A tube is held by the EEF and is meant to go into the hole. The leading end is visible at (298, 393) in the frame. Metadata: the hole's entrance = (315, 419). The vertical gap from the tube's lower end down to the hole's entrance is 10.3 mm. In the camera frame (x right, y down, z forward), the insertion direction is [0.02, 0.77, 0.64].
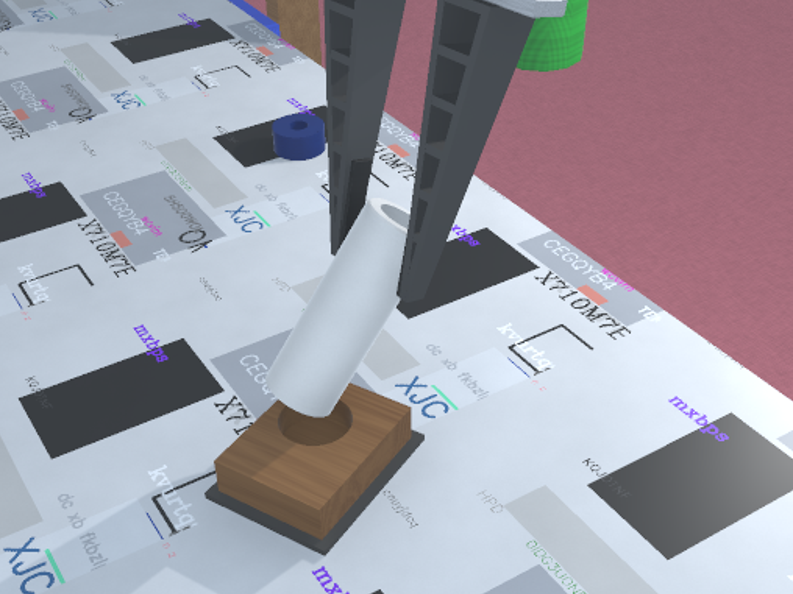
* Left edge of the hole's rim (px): (277, 422)
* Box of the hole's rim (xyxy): [277, 395, 352, 445]
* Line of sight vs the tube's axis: 64°
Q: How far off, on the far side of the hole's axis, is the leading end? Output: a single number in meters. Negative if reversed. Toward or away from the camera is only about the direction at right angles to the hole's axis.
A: 0.0070
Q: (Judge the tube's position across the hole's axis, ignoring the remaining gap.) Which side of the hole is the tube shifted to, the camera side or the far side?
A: The far side, 7.0 mm.
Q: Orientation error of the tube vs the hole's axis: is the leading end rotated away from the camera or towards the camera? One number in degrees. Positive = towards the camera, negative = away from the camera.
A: 10
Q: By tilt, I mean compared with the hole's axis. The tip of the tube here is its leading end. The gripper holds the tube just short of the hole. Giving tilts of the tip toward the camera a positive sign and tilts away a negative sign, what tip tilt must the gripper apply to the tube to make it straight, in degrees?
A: -10°
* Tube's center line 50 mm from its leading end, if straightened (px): (290, 301)
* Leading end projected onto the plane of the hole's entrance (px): (300, 410)
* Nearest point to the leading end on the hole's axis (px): (314, 402)
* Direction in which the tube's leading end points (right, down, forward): [-0.49, 0.78, 0.38]
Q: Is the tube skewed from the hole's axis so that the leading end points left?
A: Yes
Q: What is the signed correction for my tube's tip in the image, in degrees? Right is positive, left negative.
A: 32°
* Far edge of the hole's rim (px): (313, 395)
